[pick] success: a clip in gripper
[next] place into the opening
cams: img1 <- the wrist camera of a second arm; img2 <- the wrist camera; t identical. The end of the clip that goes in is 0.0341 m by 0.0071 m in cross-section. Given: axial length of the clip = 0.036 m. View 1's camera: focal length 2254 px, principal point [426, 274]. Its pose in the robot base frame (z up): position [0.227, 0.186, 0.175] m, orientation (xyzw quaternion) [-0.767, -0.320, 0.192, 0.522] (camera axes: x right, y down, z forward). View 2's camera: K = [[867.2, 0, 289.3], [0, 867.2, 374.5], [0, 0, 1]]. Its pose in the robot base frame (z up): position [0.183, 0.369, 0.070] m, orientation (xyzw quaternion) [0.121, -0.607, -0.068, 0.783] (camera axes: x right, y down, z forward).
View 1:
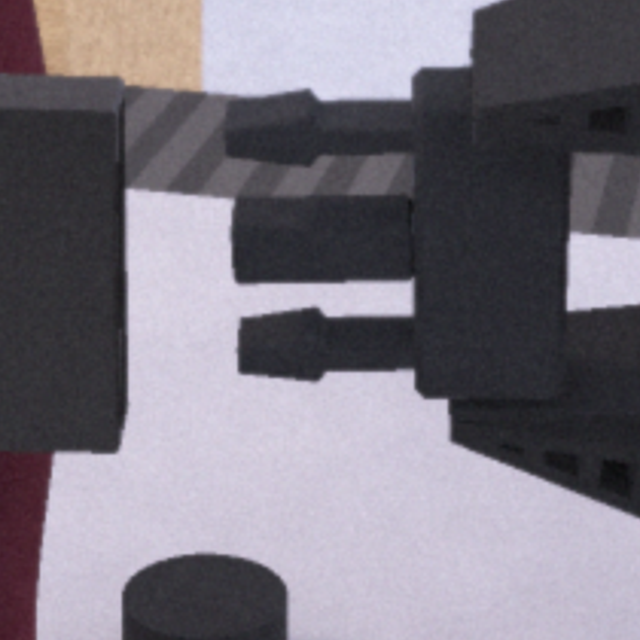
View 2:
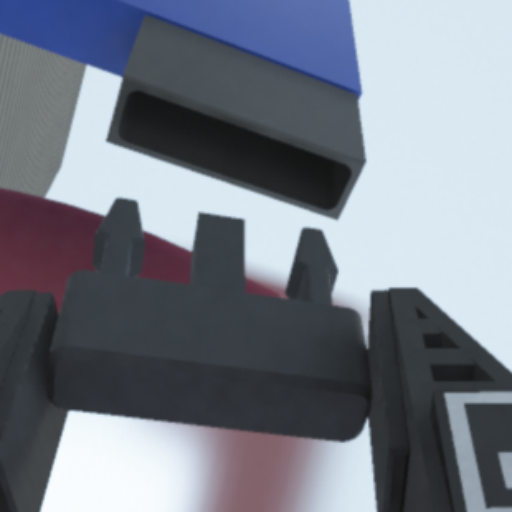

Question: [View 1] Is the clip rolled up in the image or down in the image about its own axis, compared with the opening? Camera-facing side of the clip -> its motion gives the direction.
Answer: Down

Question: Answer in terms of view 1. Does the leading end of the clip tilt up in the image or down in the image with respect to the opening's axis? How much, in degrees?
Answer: 2° down

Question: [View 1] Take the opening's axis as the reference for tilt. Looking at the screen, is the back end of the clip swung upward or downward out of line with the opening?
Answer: upward

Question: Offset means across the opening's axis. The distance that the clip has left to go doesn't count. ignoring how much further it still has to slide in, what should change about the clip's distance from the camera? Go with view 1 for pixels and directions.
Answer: make it closer

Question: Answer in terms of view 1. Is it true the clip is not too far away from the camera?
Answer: No

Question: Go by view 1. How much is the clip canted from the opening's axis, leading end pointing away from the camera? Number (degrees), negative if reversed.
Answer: 2

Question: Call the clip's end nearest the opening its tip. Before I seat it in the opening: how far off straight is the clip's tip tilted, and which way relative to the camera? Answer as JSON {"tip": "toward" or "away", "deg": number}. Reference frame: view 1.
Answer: {"tip": "away", "deg": 2}

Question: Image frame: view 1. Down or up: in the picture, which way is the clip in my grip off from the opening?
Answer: up

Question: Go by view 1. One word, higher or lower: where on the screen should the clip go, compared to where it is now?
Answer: lower

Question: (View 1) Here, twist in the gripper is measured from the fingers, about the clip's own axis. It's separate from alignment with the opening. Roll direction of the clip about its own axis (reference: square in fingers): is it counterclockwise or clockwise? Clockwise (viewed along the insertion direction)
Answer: Clockwise
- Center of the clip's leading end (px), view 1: [232, 240]
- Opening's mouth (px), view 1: [122, 267]
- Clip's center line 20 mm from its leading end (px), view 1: [417, 237]
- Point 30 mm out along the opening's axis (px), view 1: [408, 273]
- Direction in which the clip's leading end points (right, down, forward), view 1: [-1.00, 0.02, -0.02]
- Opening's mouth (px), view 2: [236, 153]
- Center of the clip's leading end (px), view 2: [218, 233]
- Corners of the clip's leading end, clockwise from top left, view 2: [114, 196], [324, 229], [313, 268], [111, 238]
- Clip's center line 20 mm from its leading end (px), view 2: [215, 317]
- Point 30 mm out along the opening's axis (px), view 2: [225, 265]
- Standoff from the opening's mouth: 1.12 cm
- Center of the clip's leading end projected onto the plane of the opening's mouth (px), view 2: [222, 195]
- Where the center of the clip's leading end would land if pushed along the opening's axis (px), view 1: [128, 238]
